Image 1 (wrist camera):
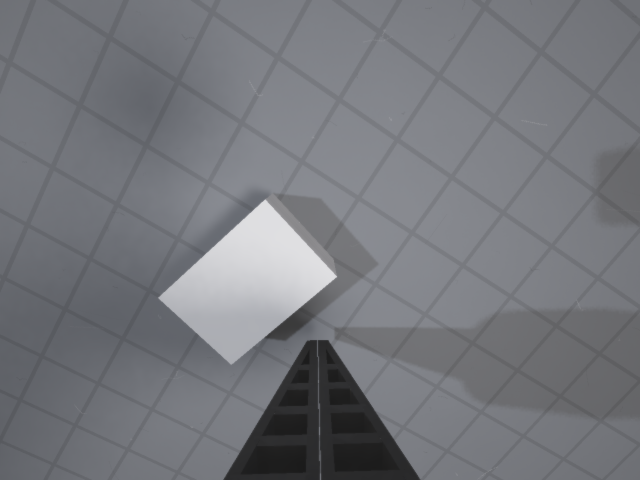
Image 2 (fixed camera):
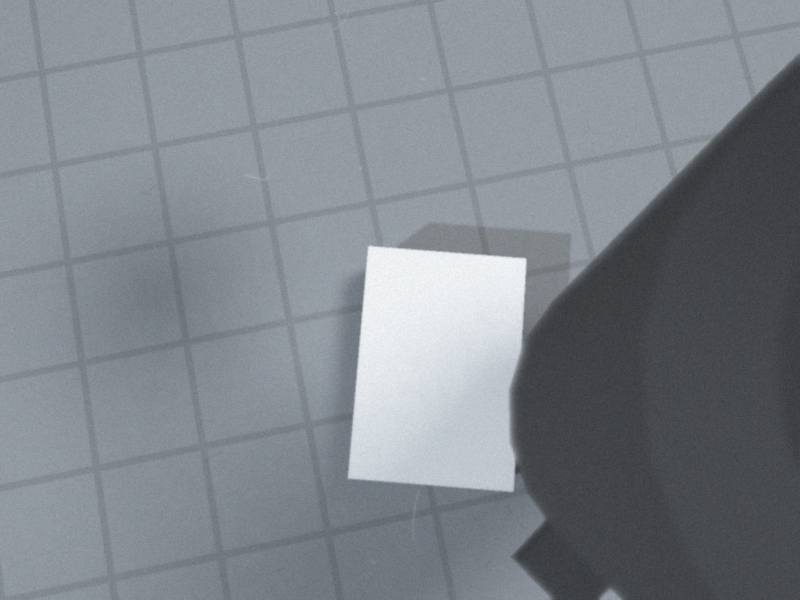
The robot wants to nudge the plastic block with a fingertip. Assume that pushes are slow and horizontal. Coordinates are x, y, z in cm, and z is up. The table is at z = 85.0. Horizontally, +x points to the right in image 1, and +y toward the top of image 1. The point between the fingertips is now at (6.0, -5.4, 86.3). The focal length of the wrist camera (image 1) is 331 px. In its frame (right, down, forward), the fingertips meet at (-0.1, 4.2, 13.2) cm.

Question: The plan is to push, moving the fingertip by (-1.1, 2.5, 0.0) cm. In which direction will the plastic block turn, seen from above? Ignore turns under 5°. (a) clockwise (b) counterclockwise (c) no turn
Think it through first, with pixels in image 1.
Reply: The push goes from (317, 346) to (288, 287).
In image 1, it goes mostly up.
The center of mass is at (252, 276).
The push's line passes right of the center of mass.
Pushing up, right of the center of mass, turns it counterclockwise.
Answer: b
